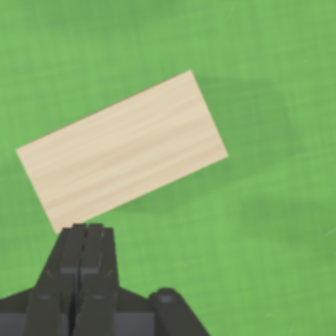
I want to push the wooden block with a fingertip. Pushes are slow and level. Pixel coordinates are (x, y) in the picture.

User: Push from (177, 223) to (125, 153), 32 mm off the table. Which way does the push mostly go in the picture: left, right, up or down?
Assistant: up

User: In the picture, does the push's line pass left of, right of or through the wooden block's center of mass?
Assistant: Through it

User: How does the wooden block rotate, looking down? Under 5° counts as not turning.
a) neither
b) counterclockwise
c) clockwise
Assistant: a
